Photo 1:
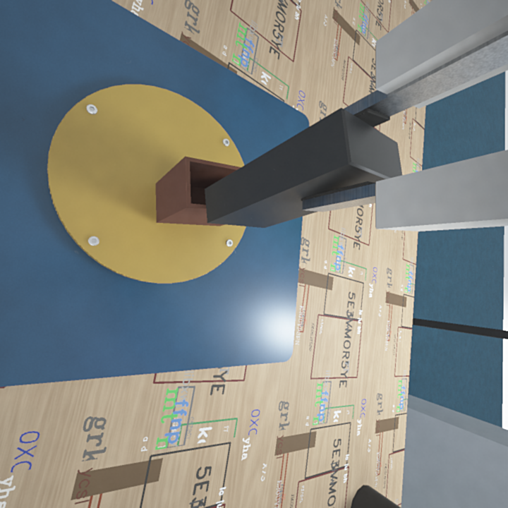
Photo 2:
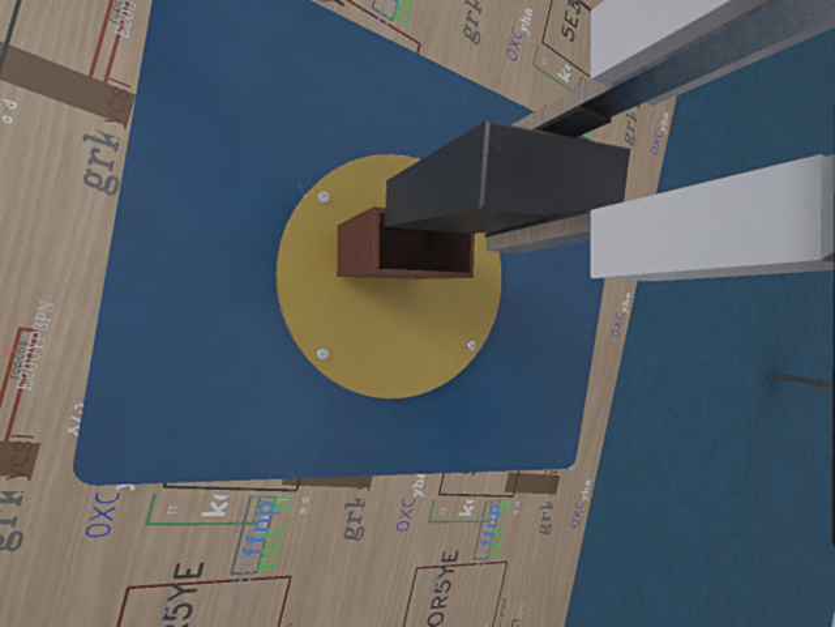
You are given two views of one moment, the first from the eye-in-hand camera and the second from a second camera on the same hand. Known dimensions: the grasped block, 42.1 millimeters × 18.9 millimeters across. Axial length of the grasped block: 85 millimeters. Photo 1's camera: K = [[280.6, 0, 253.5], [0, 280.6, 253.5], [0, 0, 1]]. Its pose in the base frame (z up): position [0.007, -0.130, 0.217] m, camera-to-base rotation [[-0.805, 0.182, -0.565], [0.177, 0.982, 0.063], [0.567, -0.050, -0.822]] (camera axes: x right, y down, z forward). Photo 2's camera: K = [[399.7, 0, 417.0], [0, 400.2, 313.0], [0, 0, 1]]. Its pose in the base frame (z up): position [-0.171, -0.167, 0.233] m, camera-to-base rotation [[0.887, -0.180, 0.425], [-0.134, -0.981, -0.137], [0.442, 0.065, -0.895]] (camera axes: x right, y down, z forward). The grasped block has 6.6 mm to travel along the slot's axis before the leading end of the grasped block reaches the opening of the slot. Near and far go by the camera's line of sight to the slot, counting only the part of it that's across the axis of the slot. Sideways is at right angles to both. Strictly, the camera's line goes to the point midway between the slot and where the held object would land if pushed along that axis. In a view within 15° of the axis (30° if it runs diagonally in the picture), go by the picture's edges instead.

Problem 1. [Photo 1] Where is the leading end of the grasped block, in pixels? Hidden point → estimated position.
x=236, y=210
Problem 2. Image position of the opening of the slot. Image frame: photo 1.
x=227, y=187
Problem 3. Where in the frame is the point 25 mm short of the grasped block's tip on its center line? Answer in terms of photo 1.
x=264, y=198
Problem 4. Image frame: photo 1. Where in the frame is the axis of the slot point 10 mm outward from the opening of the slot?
x=235, y=183
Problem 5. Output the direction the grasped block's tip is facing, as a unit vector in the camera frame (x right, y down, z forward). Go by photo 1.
[-0.65, 0.14, 0.75]
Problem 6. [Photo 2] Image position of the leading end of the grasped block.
x=431, y=208
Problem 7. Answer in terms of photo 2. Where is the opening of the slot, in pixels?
x=427, y=244
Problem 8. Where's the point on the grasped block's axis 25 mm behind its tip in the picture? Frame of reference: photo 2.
x=455, y=202
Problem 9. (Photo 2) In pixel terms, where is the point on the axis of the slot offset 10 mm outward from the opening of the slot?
x=438, y=242
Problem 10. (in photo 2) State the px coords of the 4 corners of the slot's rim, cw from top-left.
x=379, y=212, x=471, y=222, x=469, y=272, x=378, y=268
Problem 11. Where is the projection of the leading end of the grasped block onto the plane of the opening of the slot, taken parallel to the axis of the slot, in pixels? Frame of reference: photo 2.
x=424, y=210
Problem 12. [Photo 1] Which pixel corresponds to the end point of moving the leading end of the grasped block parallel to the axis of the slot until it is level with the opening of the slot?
x=230, y=212
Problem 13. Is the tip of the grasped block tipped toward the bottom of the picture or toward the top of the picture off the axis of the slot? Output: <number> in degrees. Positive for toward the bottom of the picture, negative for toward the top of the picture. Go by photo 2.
-2.8
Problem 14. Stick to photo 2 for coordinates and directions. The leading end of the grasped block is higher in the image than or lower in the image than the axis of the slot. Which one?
Higher
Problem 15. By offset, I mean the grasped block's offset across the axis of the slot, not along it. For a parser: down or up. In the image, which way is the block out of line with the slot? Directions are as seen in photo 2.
up
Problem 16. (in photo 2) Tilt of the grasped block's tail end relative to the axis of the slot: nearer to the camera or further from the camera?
Nearer
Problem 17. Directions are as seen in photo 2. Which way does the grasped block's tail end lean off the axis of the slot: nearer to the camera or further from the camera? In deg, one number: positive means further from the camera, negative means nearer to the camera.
-7.8
